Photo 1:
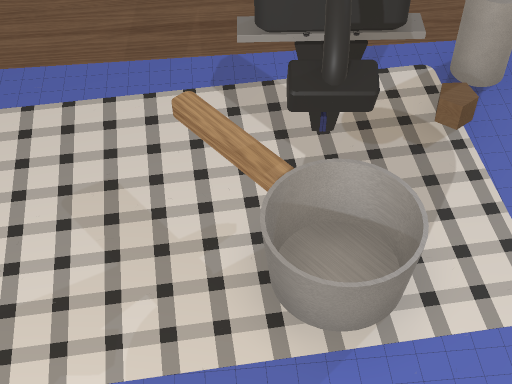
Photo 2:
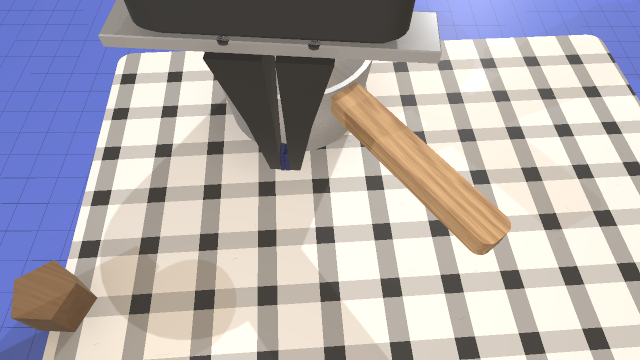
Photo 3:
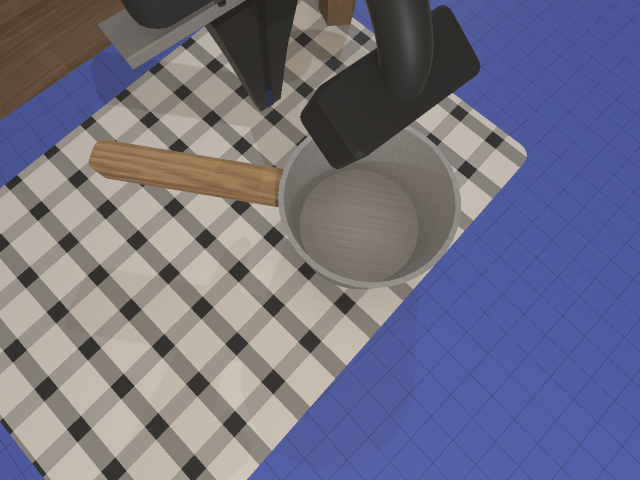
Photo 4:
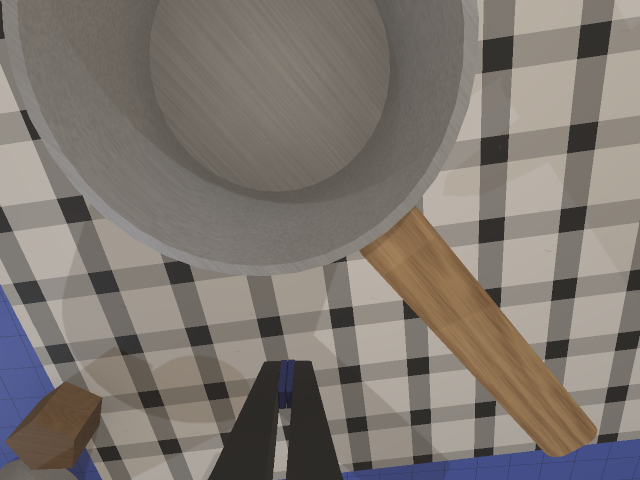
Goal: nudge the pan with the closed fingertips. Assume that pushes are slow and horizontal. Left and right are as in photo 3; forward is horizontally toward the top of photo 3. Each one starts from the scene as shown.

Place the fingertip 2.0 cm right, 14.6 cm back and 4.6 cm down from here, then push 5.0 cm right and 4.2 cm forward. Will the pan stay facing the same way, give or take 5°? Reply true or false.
false

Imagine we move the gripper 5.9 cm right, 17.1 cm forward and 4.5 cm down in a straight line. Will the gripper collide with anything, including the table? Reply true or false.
true

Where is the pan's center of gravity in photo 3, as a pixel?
(349, 213)

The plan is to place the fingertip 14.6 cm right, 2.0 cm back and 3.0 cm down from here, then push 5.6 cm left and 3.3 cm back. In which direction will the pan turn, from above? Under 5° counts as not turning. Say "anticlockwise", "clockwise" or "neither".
neither

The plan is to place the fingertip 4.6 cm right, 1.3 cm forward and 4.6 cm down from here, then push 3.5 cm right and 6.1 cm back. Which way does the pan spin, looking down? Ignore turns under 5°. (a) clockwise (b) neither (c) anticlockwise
a

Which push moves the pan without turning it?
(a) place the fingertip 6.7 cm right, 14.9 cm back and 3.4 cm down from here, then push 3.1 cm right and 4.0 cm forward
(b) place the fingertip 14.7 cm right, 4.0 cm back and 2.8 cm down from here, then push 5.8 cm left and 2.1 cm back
(b)

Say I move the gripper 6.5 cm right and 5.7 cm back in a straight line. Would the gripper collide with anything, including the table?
Yes.

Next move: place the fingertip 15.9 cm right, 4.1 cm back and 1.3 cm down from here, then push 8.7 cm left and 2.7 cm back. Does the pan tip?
No
